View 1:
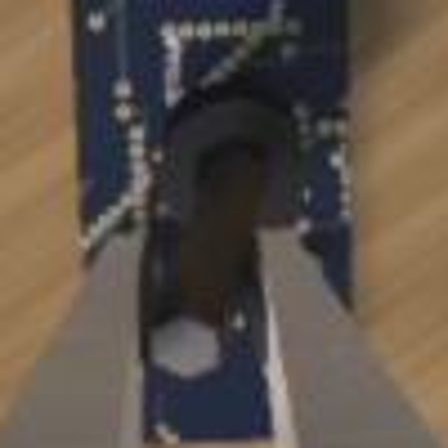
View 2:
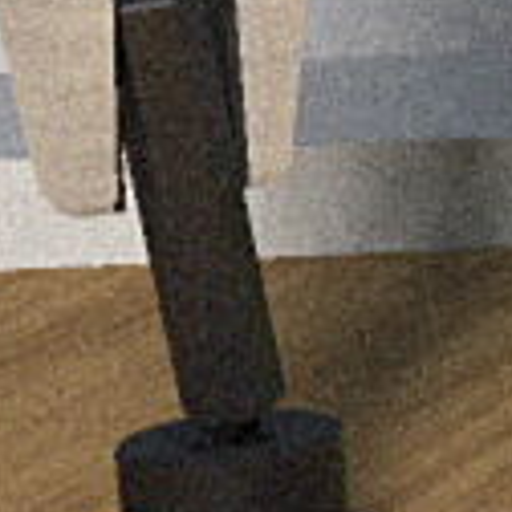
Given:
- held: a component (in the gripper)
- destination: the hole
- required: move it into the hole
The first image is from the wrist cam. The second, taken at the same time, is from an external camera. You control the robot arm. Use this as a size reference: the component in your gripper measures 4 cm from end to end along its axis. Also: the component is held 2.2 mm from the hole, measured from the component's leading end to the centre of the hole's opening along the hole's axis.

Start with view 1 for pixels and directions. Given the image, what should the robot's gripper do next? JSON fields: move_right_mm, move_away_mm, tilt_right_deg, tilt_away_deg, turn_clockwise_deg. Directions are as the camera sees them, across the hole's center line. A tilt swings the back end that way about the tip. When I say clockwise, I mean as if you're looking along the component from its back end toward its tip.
{"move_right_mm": -0.9, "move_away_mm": -0.2, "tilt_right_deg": 12, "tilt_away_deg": -7, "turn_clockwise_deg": 0}
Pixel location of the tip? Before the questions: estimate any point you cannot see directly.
x=241, y=179
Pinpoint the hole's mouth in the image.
x=234, y=173
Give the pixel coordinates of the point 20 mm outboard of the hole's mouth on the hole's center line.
x=240, y=227
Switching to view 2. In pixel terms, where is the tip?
x=236, y=408
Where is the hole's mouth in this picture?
x=229, y=434
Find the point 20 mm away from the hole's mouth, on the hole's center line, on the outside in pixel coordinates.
x=207, y=212
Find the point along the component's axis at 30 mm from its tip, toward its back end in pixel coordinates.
x=168, y=96
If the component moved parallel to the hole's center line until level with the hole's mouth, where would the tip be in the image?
x=238, y=432
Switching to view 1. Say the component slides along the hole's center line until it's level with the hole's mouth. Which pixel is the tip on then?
x=241, y=174
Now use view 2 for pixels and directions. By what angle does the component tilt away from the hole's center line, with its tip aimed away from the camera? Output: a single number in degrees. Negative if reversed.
12.2
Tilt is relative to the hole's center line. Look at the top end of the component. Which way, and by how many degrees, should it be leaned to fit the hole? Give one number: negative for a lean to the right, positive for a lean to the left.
-5.9°
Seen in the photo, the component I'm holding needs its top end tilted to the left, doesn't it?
No
